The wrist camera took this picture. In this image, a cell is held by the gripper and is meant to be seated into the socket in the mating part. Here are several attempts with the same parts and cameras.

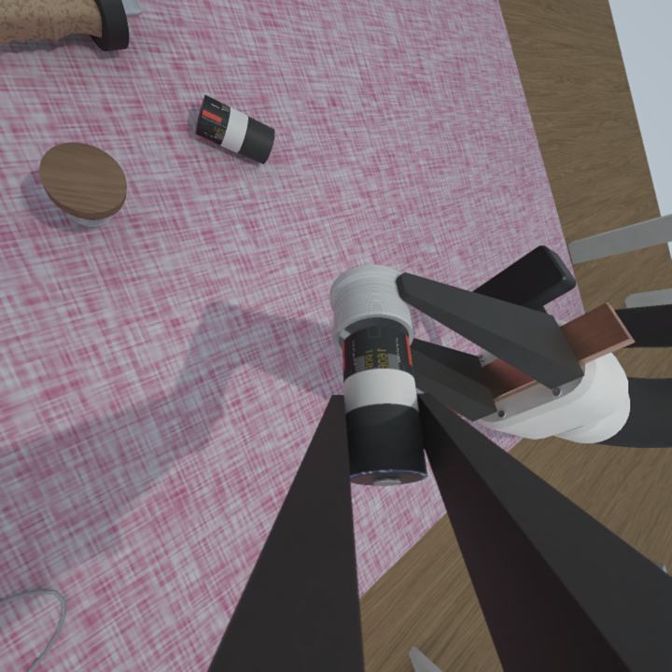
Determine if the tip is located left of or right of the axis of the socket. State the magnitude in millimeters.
Right, 1 mm

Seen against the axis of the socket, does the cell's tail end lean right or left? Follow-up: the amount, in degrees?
Left, 1 degree

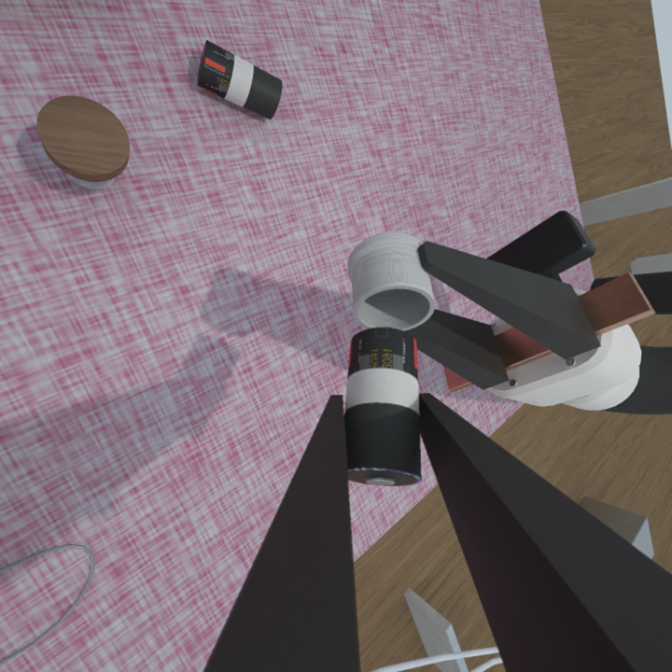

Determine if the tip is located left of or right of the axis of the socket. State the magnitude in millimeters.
Left, 5 mm

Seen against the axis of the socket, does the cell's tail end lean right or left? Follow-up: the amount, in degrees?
Left, 6 degrees

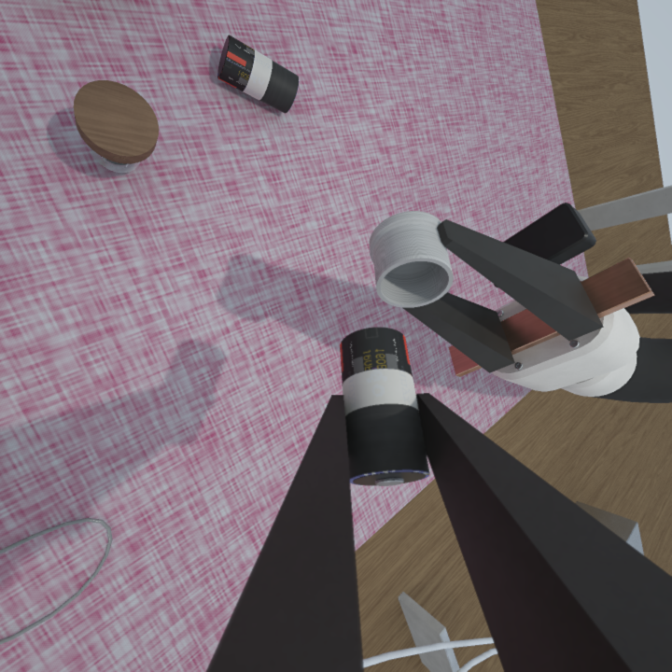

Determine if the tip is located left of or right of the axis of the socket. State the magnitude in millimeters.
Left, 20 mm

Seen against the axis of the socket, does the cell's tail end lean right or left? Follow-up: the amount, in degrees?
Right, 2 degrees

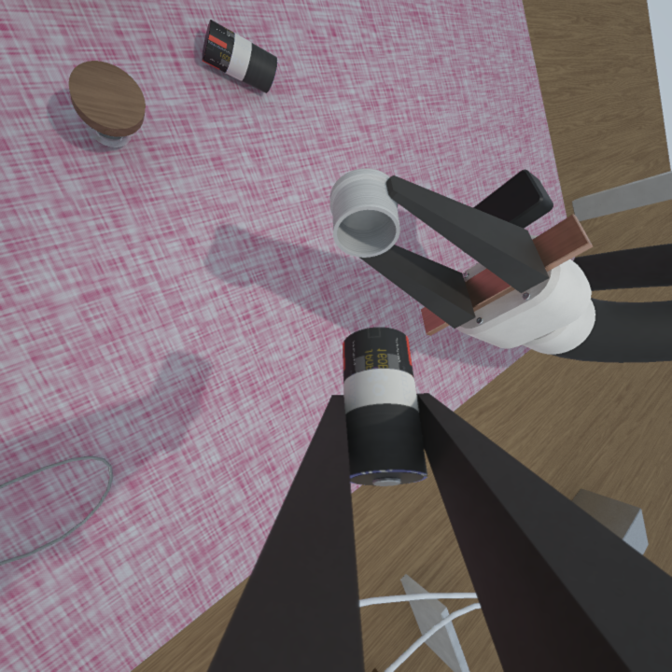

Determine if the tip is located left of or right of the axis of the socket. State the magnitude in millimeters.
0 mm

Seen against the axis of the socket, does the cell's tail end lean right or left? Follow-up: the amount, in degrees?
0 degrees

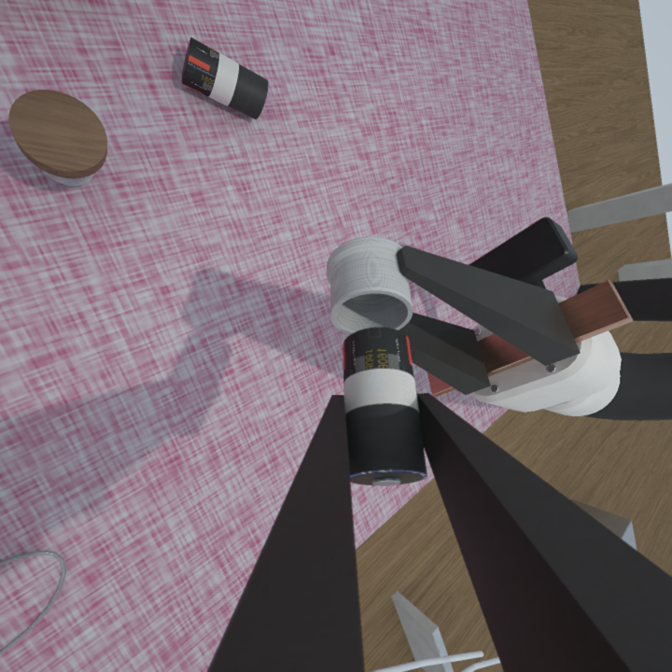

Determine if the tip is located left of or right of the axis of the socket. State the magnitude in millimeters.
Right, 1 mm

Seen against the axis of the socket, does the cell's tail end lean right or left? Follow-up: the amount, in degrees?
0 degrees
